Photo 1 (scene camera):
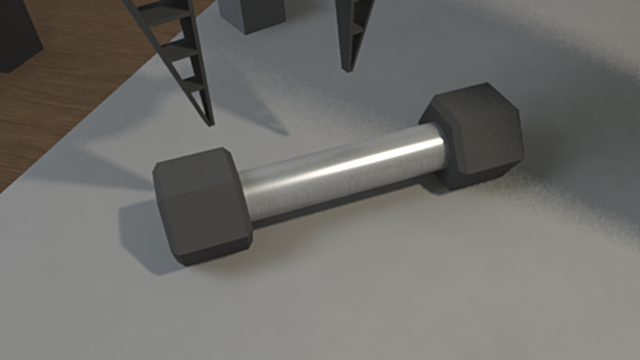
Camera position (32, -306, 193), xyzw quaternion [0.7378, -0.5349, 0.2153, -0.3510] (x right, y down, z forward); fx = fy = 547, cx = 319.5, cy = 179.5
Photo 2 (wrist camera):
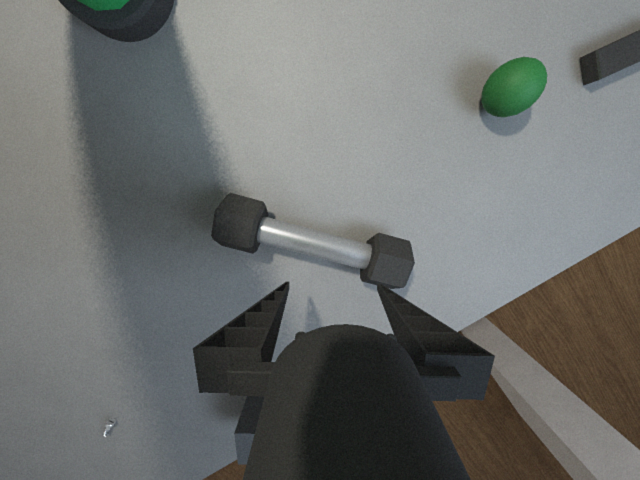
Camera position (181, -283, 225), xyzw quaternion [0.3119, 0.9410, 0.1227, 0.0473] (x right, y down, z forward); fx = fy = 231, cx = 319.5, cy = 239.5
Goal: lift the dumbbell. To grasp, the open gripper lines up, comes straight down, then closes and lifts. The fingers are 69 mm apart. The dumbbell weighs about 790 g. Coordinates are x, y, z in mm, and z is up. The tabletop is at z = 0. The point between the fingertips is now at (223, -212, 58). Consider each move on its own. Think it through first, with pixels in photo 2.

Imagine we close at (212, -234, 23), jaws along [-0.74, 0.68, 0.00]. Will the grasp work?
Open fingertips: (289, 239) and (365, 247)
Their height above the table: 23 mm
Way in: a finger hits the dumbbell at (373, 257).
Answer: No.

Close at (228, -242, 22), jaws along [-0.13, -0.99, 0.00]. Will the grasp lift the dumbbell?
Open fingertips: (288, 214) and (326, 277)
Their height above the table: 22 mm
Way in: clear.
The fingers overlap it by 12 mm from their tips.
They meet a corner or a slope.
That's too steep for friction to hold.
Answer: No.
